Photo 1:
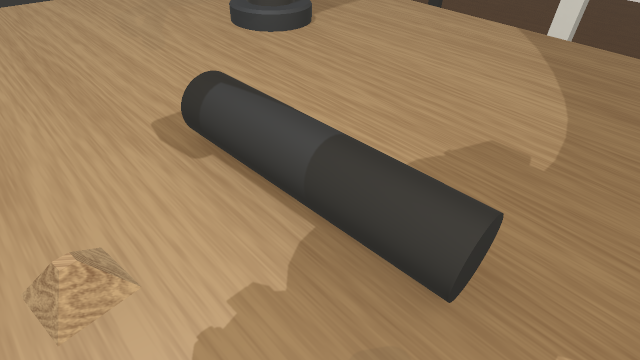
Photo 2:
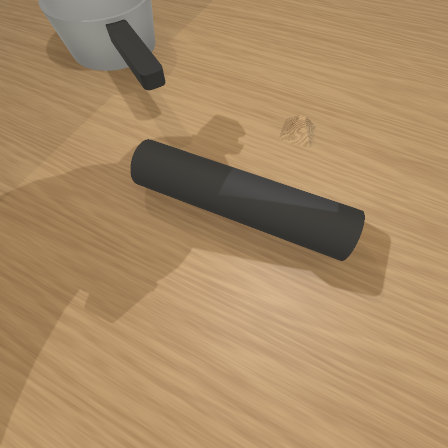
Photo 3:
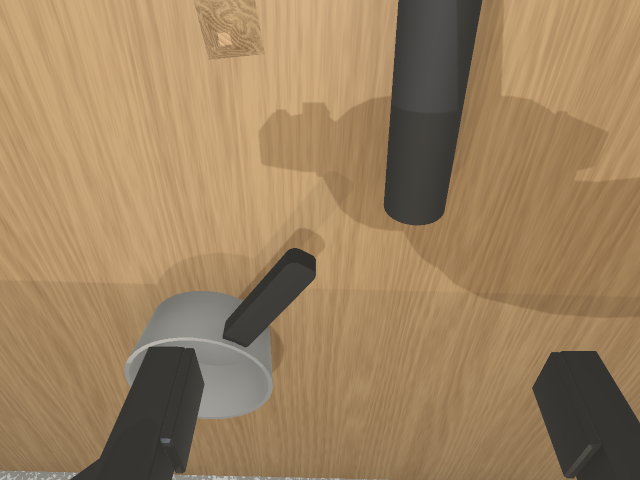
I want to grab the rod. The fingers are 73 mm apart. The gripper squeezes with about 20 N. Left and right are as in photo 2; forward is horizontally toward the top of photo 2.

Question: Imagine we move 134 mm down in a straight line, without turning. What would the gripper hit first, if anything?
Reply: Nothing
